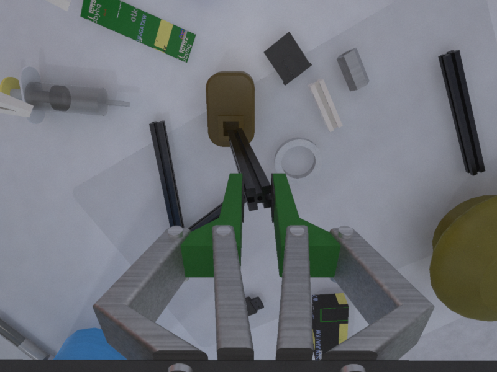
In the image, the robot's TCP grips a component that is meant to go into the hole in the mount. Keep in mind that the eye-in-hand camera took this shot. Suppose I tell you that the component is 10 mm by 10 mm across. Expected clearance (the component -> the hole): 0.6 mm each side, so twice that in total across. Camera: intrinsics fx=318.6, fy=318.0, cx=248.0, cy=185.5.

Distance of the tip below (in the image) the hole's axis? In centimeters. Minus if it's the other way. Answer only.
+0.24

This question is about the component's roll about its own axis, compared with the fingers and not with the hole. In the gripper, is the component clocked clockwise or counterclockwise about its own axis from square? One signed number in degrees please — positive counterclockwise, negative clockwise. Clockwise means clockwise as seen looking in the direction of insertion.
+7

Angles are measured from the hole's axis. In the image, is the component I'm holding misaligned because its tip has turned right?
No

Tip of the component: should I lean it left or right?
Right.

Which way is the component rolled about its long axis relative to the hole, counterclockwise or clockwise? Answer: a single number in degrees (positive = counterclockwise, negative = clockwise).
+7

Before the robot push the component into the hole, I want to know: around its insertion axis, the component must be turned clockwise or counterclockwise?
Clockwise

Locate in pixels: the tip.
(235, 136)

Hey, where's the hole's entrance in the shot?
(230, 128)

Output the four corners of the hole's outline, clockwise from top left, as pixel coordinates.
(222, 121), (238, 121), (238, 136), (223, 136)

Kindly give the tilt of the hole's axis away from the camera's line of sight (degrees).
13

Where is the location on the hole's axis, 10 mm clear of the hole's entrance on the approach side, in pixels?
(230, 131)

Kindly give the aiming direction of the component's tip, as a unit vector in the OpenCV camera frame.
[-0.13, -0.39, 0.91]

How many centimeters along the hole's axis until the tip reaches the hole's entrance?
Can't tell exactly from nearly end-on: about 0.10 to 2.60 cm. A look from the side would help.

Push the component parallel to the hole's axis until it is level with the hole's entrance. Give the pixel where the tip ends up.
(236, 132)

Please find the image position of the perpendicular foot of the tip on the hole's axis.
(229, 132)

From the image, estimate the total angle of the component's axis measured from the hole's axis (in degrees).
8
